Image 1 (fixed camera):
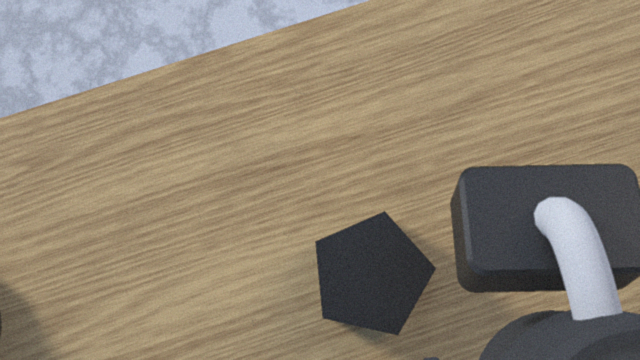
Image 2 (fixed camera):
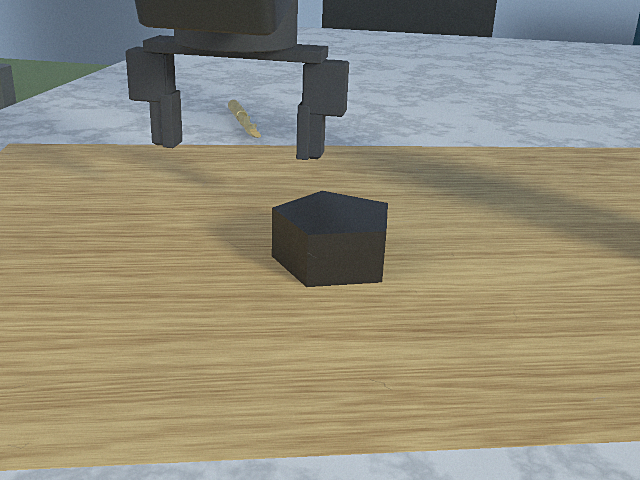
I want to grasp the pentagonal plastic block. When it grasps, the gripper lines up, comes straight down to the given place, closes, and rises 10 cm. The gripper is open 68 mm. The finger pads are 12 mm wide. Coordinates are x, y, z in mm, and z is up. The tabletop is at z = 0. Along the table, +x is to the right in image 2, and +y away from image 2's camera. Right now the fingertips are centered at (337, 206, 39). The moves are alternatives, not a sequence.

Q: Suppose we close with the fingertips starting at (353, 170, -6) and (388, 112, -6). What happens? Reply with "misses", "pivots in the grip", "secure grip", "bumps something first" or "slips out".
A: bumps something first

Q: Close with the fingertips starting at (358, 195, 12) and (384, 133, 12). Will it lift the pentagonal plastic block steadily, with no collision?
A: No.

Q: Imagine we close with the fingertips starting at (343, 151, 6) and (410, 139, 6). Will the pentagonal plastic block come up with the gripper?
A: No

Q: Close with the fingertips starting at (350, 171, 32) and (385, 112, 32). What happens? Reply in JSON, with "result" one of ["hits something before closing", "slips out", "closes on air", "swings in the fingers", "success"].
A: {"result": "closes on air"}

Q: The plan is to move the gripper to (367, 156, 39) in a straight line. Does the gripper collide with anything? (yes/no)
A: no

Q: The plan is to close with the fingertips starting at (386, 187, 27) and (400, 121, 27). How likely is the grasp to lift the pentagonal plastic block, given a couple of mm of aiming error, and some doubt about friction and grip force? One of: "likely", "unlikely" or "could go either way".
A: could go either way

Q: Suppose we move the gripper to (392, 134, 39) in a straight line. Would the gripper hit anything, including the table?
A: No

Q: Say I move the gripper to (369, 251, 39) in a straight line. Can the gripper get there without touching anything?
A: Yes.
